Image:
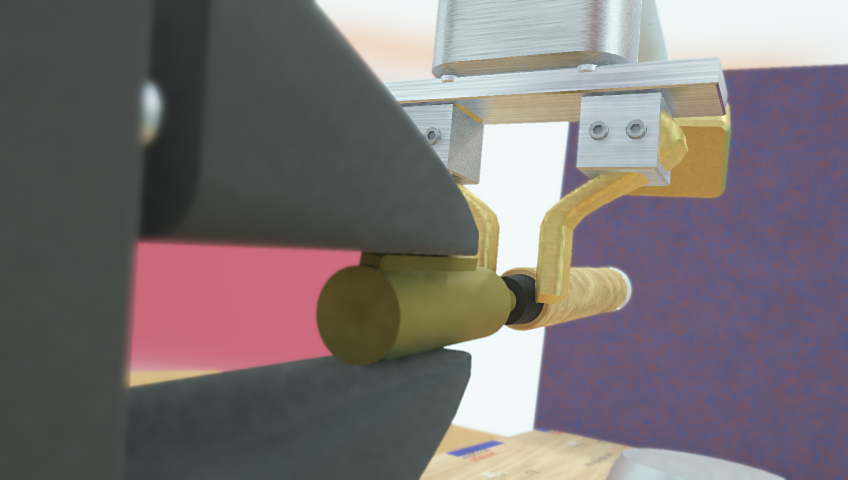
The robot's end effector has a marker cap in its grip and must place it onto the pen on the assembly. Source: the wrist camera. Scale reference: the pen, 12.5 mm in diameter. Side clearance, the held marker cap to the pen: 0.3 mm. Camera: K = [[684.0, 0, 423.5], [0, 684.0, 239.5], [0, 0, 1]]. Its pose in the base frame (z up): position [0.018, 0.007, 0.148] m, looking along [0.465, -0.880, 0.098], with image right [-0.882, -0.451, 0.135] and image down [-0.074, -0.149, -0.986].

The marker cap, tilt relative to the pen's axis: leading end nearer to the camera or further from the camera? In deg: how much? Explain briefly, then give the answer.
If it were straight, the marker cap would be seen about 23° from end-on
It's seen about 23° from end-on
Its rear end leans 23 - 23 = 0°
Answer: 0 degrees
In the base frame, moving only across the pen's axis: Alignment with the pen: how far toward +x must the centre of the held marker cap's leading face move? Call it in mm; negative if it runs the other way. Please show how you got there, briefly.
Move toward the bottom of the picture ≈ 0.3 mm, along [-0.21, -0.11, -0.97]
Move further from the camera ≈ -0.1 mm, along [0.98, -0.02, -0.21]
x: 0.3 × -0.21 + -0.1 × 0.98 = -0.2 mm
Answer: -0.2
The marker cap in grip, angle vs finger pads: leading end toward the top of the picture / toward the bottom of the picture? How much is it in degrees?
0 degrees
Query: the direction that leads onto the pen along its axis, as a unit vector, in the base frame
[0.00, -0.99, 0.11]
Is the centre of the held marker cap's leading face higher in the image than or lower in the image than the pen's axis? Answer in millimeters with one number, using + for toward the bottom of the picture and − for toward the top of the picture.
-0.3
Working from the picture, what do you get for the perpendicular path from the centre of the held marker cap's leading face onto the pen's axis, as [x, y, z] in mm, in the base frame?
[-0.1, 0.0, -0.3]
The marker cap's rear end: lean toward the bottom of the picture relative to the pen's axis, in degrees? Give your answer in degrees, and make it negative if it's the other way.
0
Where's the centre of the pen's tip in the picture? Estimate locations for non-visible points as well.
(491, 302)
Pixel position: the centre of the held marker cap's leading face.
(477, 302)
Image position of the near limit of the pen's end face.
(498, 301)
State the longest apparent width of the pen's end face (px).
17 px
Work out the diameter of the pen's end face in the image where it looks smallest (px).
15 px
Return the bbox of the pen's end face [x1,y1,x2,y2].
[483, 293, 498, 310]
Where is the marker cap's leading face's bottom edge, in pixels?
(481, 338)
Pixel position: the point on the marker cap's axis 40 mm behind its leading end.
(381, 312)
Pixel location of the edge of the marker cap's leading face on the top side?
(473, 266)
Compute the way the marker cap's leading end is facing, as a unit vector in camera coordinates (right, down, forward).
[0.46, 0.04, 0.89]
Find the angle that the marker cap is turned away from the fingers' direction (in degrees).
1 degree
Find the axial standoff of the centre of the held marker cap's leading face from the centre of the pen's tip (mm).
7.4 mm
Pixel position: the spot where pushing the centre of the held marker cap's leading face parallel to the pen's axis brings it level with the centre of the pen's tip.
(490, 300)
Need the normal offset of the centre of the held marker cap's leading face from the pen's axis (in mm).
0.3 mm
